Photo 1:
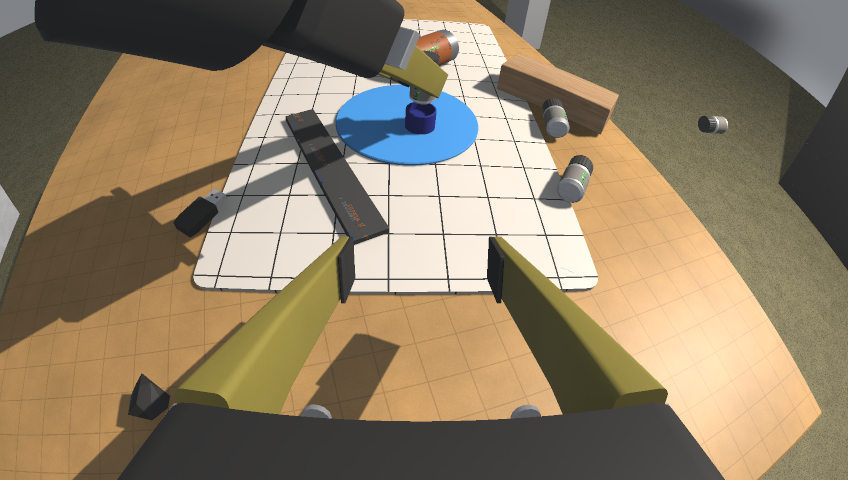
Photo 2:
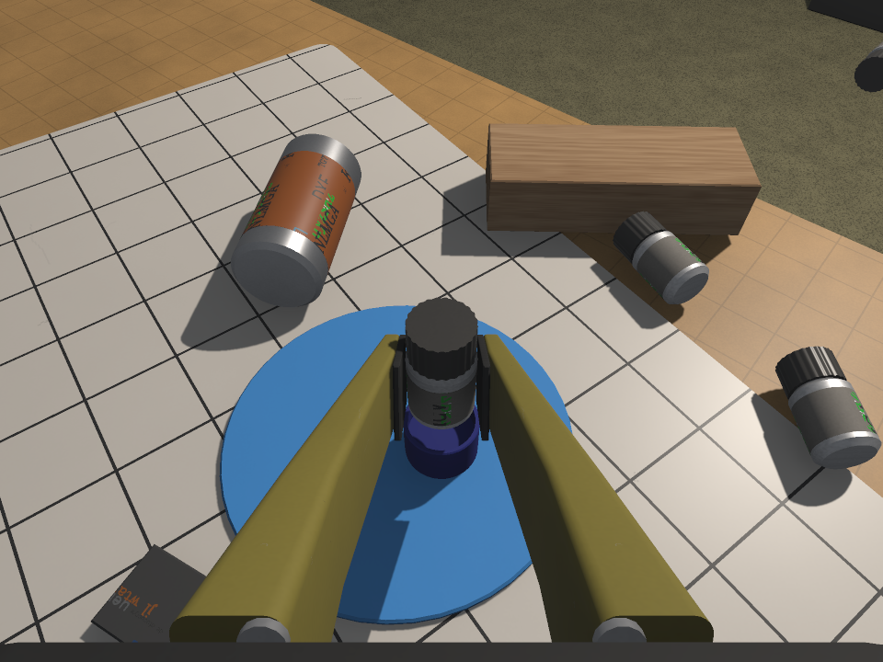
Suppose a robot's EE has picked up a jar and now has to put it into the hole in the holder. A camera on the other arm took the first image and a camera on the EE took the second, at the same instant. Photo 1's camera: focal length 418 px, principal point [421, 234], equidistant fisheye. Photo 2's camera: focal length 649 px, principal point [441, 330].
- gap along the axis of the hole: 8.6 mm
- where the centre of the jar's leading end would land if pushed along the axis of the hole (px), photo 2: [441, 419]
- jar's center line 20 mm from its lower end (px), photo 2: [441, 364]
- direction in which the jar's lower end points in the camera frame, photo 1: [-0.09, 0.67, 0.73]
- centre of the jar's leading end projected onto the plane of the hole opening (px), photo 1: [421, 108]
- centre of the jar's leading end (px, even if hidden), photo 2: [441, 404]

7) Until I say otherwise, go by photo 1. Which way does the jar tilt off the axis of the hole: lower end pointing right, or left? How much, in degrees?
left, 1 deg
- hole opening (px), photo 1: [421, 108]
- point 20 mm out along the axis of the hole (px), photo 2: [441, 384]
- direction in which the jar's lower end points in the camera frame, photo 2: [0.00, 0.65, 0.76]
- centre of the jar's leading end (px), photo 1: [422, 99]
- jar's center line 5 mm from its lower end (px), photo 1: [422, 93]
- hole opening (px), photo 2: [441, 419]
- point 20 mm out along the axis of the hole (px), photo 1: [423, 86]
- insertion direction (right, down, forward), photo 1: [-0.07, 0.66, 0.75]

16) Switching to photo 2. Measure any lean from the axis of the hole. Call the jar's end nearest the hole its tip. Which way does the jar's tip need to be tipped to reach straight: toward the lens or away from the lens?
Away from the lens, by 2°.
